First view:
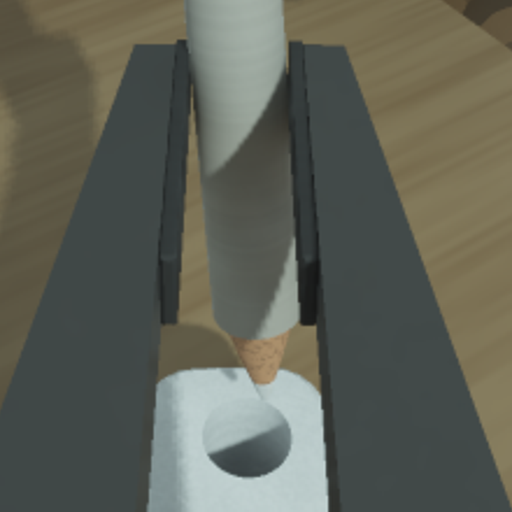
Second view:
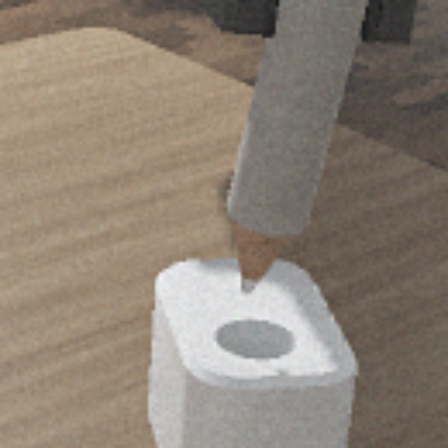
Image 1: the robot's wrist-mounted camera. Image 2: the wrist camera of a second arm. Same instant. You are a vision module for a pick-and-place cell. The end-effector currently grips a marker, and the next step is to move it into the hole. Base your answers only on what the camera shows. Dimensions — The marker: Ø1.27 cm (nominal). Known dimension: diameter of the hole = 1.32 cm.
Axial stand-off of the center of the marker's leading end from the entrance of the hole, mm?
8 mm

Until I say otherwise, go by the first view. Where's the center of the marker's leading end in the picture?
(264, 397)

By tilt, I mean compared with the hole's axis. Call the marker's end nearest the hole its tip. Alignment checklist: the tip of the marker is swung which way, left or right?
right

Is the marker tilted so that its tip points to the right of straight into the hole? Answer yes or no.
yes

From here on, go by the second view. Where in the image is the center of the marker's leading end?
(246, 293)

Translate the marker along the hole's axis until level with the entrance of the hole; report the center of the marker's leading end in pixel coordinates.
(242, 339)

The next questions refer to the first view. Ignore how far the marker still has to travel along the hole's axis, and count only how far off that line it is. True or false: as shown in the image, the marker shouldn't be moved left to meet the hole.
False

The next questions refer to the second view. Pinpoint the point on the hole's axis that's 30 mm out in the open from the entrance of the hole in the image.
(271, 166)

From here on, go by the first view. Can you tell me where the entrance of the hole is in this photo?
(247, 436)

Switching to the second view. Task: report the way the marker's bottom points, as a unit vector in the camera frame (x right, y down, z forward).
[-0.16, 0.83, 0.54]

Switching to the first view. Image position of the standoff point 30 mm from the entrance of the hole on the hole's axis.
(255, 288)

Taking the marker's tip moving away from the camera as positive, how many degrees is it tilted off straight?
-9°

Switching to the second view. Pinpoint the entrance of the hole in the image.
(255, 339)

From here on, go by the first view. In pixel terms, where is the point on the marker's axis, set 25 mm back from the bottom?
(253, 249)

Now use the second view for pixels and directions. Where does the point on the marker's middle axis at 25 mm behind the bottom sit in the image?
(281, 159)

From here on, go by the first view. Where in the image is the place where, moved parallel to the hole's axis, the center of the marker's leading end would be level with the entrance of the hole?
(262, 436)
